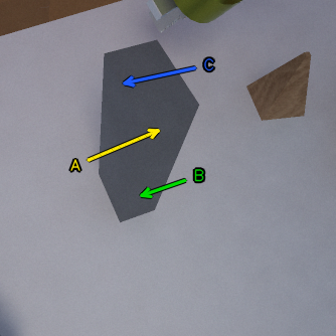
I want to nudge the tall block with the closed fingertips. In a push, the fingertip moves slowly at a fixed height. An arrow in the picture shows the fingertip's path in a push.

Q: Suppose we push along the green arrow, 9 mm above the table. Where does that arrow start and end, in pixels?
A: From [184, 180] to [142, 195]

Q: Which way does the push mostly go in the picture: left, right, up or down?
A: left

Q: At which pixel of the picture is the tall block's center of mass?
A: [134, 149]

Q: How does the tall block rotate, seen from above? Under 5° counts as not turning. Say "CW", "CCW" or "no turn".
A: CW
